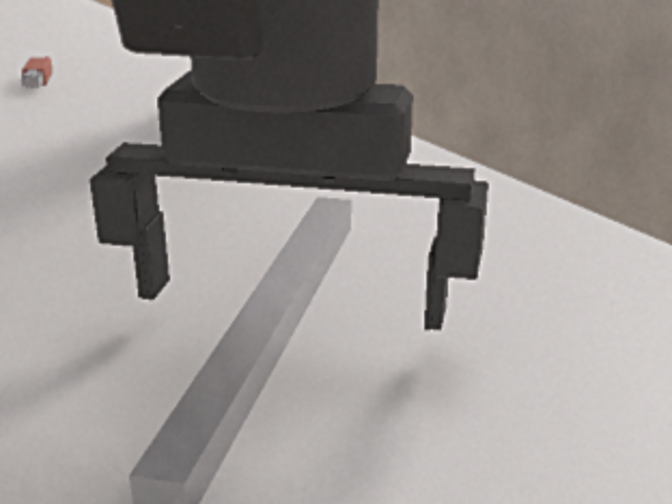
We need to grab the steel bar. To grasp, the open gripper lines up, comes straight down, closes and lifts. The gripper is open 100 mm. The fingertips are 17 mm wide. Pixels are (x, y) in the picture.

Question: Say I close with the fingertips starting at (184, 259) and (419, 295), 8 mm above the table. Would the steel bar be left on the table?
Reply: No.
